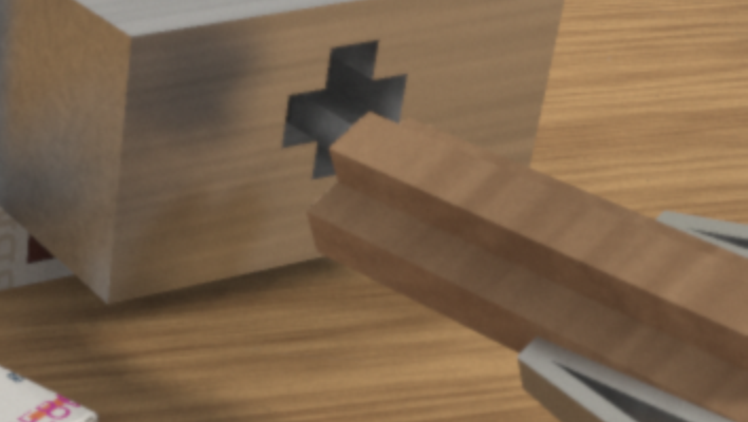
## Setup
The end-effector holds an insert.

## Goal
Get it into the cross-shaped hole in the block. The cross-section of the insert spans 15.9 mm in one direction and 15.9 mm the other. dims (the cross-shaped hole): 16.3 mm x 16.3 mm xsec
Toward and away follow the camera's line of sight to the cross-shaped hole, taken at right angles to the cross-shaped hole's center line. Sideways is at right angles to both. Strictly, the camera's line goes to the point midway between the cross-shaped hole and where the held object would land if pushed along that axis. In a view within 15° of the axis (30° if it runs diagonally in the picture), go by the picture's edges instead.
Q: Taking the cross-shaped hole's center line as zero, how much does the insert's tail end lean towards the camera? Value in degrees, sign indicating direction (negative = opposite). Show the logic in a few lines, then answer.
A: If it were straight, the insert would be seen about 47° from end-on
It's seen about 57° from end-on
Its tail end leans 57 - 47 = 10° away from the camera, so its tip points towards the camera
=> -10

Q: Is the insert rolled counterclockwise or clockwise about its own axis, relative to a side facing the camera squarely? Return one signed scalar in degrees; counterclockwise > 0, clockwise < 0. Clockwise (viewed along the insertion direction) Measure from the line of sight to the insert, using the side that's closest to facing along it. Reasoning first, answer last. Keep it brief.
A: Across its tip, its midline runs from (310, 222) to (399, 140)
Square to the camera, that would run from (325, 241) to (386, 120)
So it's rolled about 34° clockwise
=> -34

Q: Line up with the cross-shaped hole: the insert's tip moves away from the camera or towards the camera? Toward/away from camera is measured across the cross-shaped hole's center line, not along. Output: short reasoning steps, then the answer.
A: Tip at (355, 181), cross-shaped hole at (344, 110)
Gap along the axis ≈ 14.5 mm
Pushed straight in, it lands at (275, 128)
Its miss has a component of 47.4 px towards the camera
Scale that way ≈ 6.42 px/mm
Offset = 47.4 / 6.42 = 7.4 mm
=> away

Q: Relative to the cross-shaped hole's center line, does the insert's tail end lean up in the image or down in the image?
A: up

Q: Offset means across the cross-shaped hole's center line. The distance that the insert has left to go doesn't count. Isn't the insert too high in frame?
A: No

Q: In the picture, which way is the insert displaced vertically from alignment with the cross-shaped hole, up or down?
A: Down

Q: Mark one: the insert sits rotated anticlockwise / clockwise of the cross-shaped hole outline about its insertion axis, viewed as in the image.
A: anticlockwise
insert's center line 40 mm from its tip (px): (704, 341)
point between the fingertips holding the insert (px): (594, 298)
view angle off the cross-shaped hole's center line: 45°
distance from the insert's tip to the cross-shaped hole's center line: 9.4 mm
